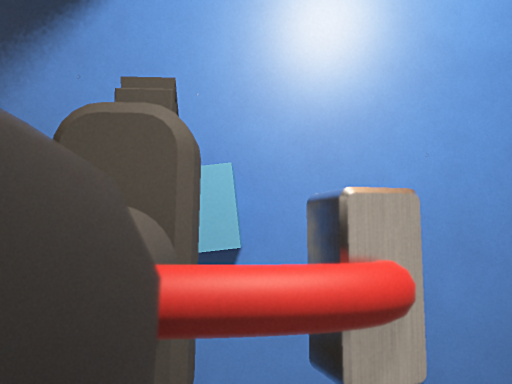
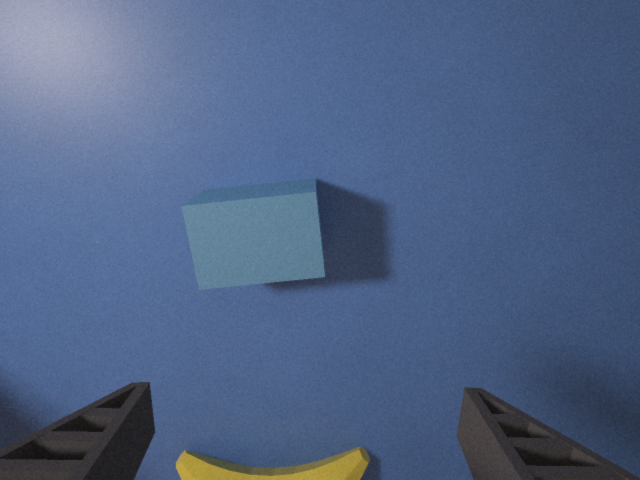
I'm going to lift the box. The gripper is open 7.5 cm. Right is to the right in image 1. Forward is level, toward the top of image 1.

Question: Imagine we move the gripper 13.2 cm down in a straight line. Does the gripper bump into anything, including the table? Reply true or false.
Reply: true
